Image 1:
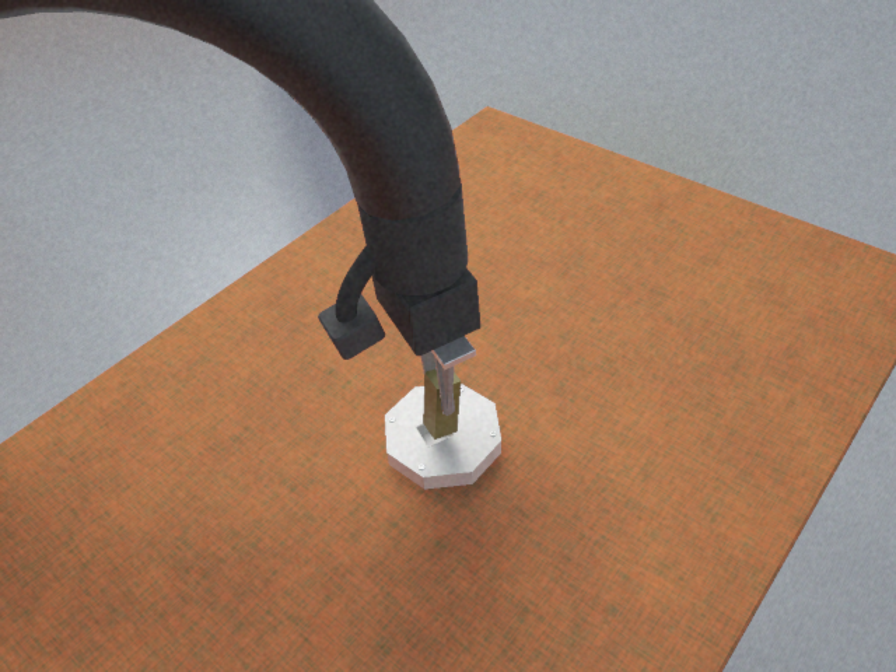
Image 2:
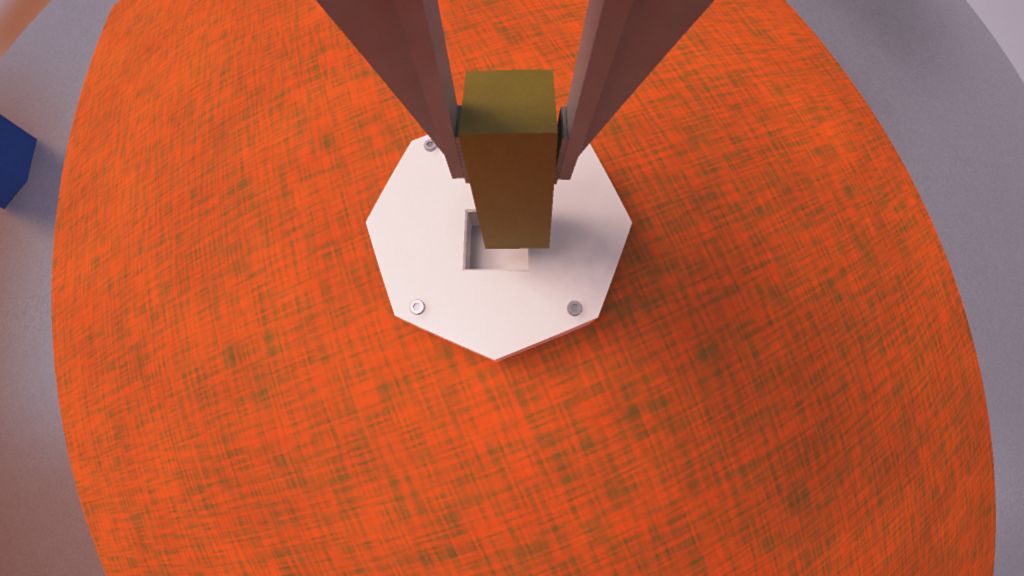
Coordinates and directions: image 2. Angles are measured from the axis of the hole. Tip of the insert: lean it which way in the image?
Left
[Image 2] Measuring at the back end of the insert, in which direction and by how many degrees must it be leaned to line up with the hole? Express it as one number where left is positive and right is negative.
-2°
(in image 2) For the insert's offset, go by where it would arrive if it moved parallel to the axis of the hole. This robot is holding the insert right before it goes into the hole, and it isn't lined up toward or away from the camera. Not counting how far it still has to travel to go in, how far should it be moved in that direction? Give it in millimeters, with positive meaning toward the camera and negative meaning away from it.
+1.8 mm
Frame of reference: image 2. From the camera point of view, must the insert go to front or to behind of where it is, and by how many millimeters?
To front, 1.8 mm
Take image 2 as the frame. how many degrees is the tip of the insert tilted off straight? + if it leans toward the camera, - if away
+7°
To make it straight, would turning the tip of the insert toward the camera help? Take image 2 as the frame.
No
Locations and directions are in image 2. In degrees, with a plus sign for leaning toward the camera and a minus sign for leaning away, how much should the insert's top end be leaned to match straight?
+7°
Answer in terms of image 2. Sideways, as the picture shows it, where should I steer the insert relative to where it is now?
Further left
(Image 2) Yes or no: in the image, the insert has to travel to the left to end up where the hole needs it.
Yes
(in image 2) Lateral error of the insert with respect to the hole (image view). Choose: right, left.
Right
